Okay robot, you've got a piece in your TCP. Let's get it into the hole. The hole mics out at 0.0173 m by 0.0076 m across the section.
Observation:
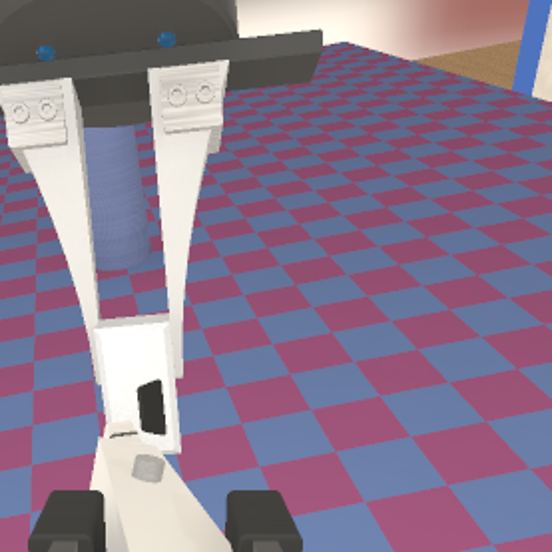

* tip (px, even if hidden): (114, 447)
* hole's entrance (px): (151, 408)
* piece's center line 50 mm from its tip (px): (139, 515)
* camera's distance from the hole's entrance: 19.0 cm

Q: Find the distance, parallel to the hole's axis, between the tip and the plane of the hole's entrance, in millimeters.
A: Can't tell exactly when looking along the axis: about 7 to 27 mm. A look from the side would help.
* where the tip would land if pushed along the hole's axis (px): (117, 430)
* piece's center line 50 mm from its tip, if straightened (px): (96, 523)
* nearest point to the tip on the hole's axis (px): (150, 423)

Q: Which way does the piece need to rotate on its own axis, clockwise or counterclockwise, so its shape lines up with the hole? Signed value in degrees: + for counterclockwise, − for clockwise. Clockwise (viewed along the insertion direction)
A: 17.4

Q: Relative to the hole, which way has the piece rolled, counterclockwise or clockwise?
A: clockwise

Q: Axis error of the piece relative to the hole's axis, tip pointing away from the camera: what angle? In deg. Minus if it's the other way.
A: 3.3

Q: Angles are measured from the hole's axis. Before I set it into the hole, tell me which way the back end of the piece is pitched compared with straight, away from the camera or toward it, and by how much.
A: Toward the camera by 3.3°

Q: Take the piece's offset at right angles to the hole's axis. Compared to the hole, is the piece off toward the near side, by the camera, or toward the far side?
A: Toward the far side, 8.5 mm.

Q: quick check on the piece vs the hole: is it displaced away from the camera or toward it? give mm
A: away from the camera, 8.5 mm
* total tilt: 10.4°
